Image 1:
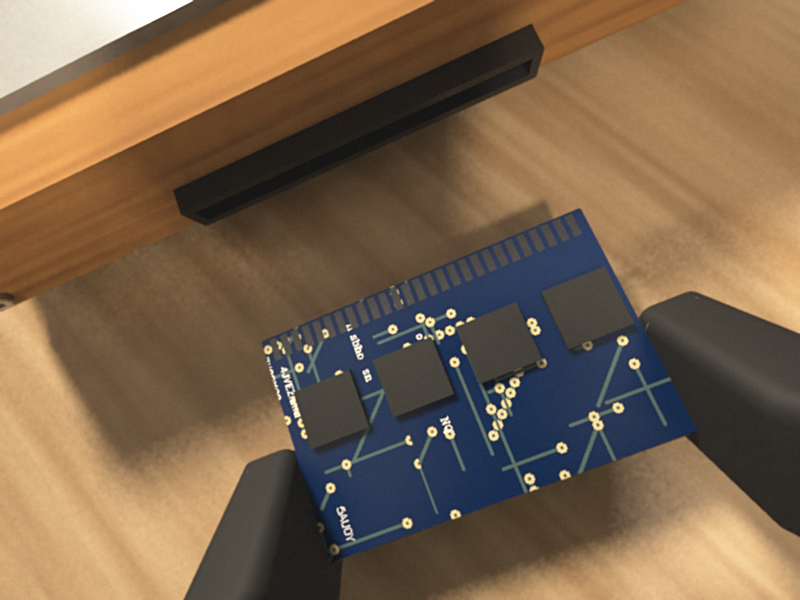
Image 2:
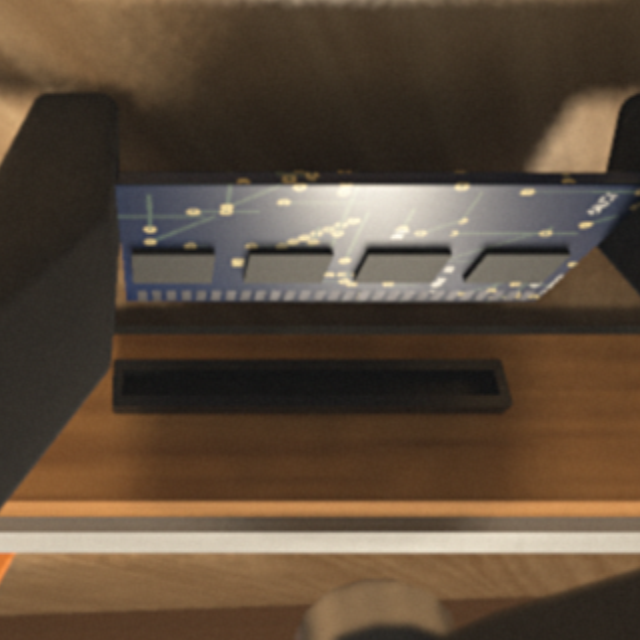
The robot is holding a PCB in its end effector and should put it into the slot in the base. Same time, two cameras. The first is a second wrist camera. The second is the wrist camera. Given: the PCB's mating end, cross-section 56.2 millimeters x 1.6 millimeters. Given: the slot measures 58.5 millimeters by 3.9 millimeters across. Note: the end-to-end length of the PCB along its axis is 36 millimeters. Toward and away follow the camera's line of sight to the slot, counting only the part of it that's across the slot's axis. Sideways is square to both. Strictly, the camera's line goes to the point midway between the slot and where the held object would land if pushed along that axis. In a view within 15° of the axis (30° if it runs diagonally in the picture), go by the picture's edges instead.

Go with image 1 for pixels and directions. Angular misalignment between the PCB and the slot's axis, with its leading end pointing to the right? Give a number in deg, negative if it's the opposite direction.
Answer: 0

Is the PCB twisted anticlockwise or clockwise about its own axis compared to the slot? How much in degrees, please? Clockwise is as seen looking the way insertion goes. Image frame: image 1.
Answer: 0°

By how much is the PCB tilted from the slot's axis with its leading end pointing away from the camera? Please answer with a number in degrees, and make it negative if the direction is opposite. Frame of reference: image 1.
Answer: 2

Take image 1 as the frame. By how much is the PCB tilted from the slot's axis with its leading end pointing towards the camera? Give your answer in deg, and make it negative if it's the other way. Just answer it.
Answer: -2

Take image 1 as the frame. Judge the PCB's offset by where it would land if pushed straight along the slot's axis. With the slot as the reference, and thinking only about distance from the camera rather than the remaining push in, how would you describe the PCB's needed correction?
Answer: Closer to the camera

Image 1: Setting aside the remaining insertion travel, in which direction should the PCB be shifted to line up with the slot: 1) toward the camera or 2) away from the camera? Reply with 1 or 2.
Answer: 1
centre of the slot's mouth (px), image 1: [359, 144]
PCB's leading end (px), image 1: [415, 277]
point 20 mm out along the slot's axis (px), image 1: [404, 255]
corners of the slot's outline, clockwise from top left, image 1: [194, 213], [533, 58], [528, 75], [208, 220]
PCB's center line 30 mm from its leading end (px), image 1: [489, 459]
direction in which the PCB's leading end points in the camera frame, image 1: [-0.36, -0.91, 0.21]
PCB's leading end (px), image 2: [329, 295]
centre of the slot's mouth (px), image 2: [309, 382]
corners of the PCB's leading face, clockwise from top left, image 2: [132, 289], [525, 289], [528, 301], [132, 301]
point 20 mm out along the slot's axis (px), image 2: [331, 339]
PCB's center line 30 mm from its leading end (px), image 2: [375, 202]
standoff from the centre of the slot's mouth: 22.8 mm
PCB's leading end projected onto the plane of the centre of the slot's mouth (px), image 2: [306, 349]
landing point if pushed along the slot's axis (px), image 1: [366, 158]
